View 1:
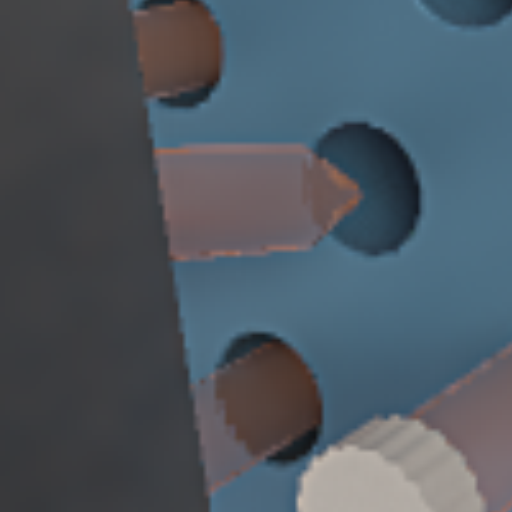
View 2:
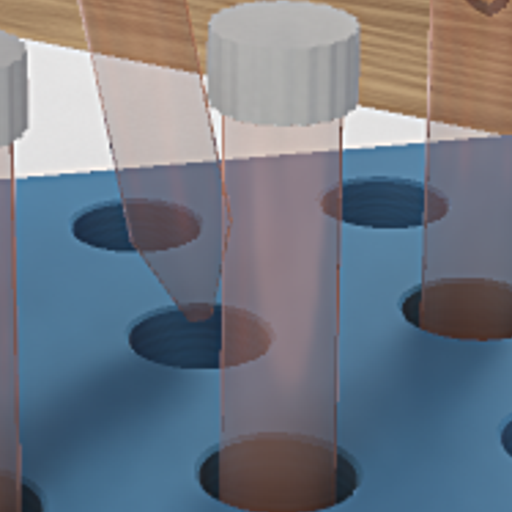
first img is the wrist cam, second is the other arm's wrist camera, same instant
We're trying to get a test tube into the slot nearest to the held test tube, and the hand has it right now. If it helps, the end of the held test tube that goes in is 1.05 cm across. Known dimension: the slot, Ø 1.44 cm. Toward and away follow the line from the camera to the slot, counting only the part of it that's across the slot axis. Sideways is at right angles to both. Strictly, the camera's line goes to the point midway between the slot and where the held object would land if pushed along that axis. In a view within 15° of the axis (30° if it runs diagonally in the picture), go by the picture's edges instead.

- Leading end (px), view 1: [350, 193]
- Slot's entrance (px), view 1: [360, 189]
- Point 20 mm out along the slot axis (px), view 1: [256, 234]
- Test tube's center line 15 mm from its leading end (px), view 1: [259, 198]
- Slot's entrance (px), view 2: [199, 335]
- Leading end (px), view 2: [199, 316]
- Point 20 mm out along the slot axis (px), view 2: [200, 149]
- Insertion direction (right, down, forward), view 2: [0.01, 0.96, 0.29]
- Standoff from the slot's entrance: 2.1 mm
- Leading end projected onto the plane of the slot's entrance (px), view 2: [199, 335]
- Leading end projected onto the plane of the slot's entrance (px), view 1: [360, 189]

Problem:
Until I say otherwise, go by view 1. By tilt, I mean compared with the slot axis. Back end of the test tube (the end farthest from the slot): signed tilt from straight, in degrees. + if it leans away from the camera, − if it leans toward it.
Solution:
1.7°

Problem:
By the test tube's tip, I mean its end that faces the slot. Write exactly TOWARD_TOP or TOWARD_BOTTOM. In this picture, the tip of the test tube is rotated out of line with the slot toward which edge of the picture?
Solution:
TOWARD_BOTTOM

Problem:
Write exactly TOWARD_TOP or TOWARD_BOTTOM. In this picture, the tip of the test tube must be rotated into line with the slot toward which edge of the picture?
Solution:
TOWARD_TOP
